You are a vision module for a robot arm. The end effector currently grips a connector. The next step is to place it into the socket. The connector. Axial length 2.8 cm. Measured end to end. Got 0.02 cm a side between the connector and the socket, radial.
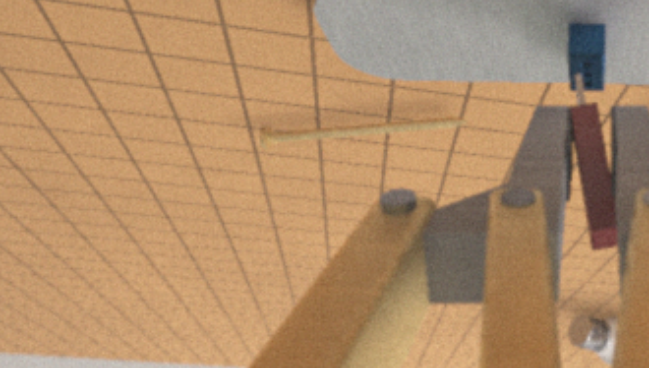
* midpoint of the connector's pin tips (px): (578, 84)
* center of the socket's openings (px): (586, 75)
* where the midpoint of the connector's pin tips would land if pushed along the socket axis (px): (578, 77)
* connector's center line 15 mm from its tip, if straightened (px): (575, 164)
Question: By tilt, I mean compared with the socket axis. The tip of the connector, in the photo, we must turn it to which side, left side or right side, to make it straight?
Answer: right
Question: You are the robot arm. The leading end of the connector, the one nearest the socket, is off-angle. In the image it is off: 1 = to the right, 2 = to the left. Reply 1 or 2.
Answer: 2
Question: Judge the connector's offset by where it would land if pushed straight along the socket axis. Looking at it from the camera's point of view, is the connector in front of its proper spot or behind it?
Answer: behind
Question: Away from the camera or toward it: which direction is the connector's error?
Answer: Away from the camera.
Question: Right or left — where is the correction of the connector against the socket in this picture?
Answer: Right
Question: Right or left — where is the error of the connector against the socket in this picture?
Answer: Left
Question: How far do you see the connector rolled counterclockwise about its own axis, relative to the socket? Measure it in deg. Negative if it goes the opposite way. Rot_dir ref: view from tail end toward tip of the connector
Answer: 0
